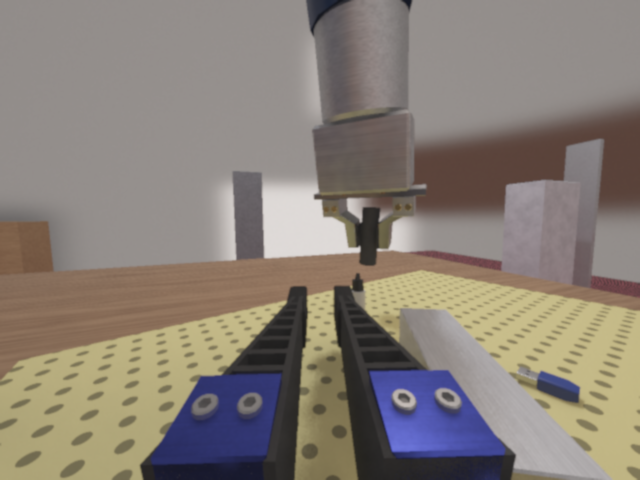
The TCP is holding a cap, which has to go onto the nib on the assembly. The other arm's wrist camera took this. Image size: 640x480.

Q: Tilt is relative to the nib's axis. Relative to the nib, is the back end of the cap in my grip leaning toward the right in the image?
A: Yes

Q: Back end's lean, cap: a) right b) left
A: a

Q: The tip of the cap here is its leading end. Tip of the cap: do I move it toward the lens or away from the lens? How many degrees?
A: Toward the lens, 7°

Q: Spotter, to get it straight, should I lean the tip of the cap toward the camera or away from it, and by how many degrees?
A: Toward the camera, 7°

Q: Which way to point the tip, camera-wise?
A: Toward the camera.

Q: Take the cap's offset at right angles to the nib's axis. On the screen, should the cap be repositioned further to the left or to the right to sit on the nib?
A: It should be repositioned further to the left.
